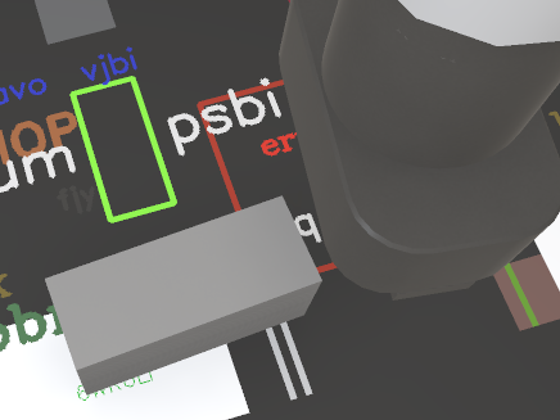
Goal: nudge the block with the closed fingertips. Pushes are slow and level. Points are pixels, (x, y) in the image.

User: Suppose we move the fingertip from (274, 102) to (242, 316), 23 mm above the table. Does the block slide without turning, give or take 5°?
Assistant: No
